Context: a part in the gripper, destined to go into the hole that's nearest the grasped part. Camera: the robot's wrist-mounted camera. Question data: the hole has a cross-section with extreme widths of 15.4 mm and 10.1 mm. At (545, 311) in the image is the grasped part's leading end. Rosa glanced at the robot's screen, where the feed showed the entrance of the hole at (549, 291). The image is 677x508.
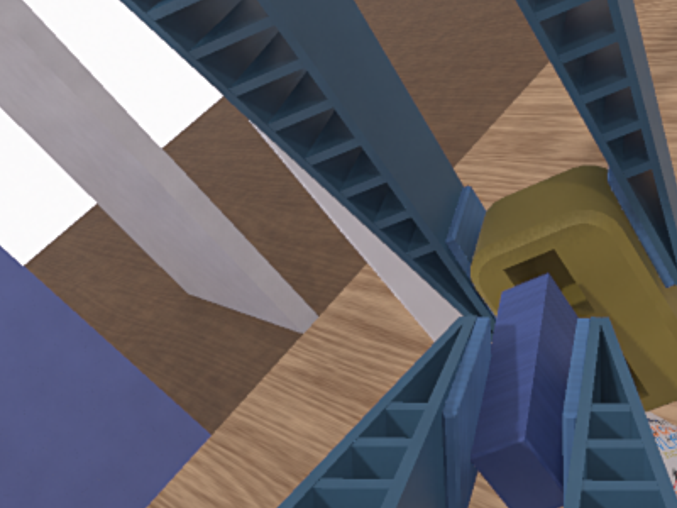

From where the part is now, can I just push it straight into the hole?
Yes. It's lined up and straight, so guide it straight in.
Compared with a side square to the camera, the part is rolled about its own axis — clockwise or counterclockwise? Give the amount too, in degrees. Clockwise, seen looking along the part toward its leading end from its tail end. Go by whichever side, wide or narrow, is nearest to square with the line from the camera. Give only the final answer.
35 deg counterclockwise
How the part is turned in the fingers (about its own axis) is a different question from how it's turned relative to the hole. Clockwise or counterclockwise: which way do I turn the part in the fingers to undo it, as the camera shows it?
clockwise
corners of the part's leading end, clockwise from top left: (502, 290), (548, 271), (588, 331), (543, 348)
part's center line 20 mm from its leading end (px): (533, 400)
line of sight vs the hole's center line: 40 deg
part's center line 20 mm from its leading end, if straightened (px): (532, 399)
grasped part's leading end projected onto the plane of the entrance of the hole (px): (549, 290)
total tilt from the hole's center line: 0 deg
